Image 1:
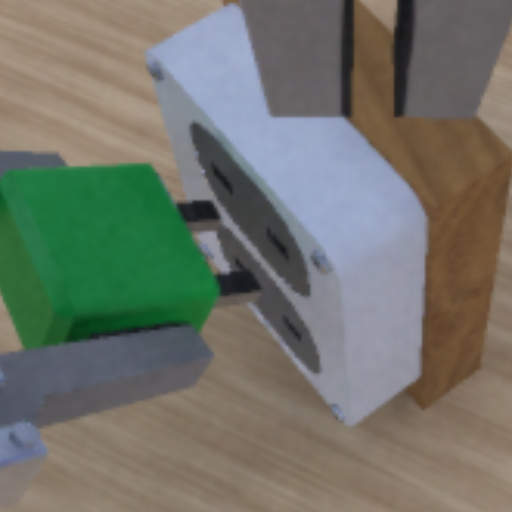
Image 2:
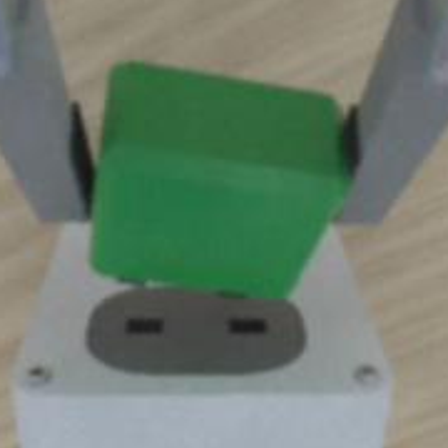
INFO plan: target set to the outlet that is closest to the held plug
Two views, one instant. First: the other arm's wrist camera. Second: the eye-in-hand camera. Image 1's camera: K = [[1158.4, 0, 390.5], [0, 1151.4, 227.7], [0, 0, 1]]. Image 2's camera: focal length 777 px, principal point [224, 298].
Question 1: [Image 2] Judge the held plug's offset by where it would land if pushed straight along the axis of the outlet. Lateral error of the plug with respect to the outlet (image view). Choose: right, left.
Left
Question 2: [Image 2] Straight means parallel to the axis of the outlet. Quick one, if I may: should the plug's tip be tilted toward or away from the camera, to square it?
Toward
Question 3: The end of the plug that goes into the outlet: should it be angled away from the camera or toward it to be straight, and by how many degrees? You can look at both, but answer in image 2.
Toward the camera, 31°
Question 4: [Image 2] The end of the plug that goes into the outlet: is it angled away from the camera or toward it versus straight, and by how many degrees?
Away from the camera, 31°
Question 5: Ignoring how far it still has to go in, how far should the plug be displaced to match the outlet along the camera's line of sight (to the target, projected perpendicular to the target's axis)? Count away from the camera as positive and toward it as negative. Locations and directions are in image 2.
-5.9 mm
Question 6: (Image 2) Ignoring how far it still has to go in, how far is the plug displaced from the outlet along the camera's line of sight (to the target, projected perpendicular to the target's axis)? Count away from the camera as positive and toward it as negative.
+5.9 mm
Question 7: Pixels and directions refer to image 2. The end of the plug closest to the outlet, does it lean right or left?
It leans left.
